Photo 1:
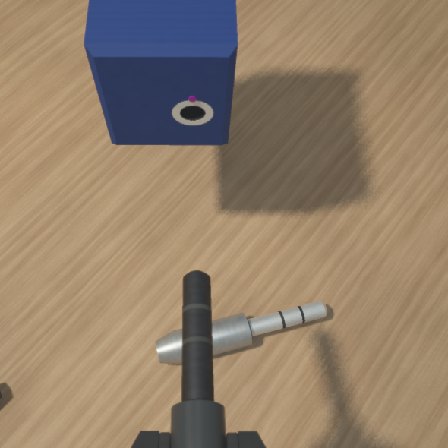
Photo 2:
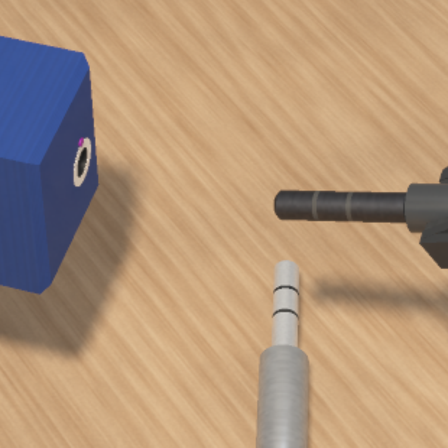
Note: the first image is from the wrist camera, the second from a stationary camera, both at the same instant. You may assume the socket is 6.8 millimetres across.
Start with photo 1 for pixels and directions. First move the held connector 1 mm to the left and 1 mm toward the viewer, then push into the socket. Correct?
No. Swing the held connector's rear end 15° away from the viewer, pivoting on its tip. Then make that move, and guide it straight in.
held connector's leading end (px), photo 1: [196, 275]
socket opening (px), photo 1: [192, 113]
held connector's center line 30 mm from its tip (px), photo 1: [197, 409]
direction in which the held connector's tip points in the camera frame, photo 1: [-0.01, -0.78, 0.63]
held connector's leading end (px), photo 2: [277, 204]
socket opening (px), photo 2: [82, 162]
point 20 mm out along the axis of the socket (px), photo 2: [169, 181]
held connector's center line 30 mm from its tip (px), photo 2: [412, 208]
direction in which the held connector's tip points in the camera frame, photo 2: [-0.91, 0.04, 0.41]
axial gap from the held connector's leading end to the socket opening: 44 mm
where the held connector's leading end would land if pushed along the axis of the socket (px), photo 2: [84, 162]
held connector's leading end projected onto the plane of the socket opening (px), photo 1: [196, 116]
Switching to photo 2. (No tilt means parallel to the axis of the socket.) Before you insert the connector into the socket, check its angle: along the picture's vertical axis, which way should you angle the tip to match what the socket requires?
Up
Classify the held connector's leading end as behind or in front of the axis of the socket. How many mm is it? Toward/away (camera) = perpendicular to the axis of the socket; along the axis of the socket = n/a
behind, 2 mm
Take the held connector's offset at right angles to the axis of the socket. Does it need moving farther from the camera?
No.
